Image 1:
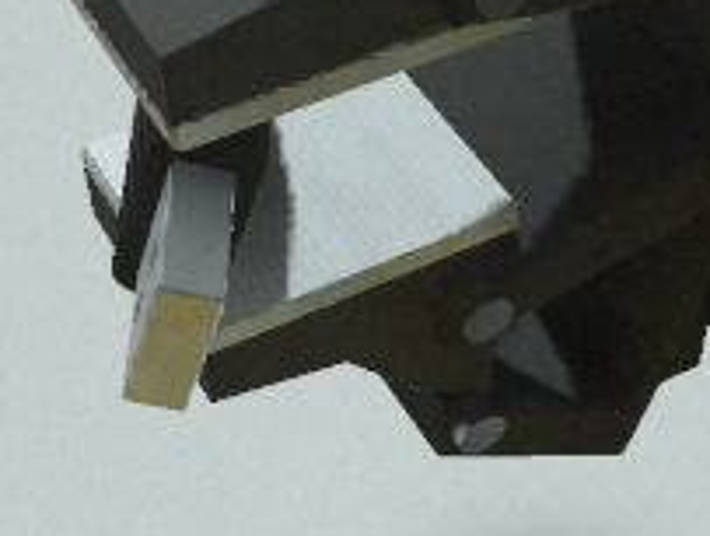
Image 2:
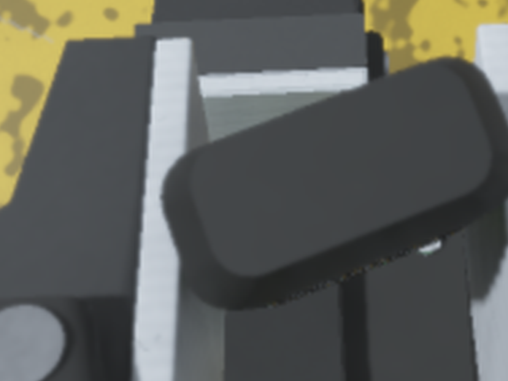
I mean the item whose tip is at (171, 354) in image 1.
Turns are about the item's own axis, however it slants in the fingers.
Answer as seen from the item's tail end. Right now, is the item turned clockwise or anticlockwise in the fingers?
anticlockwise
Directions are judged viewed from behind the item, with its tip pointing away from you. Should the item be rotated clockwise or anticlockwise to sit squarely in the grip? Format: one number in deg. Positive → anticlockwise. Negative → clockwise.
-18
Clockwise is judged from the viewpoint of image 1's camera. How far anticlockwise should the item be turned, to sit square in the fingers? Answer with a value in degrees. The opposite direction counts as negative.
18
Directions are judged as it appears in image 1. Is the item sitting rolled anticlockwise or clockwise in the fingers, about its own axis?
clockwise
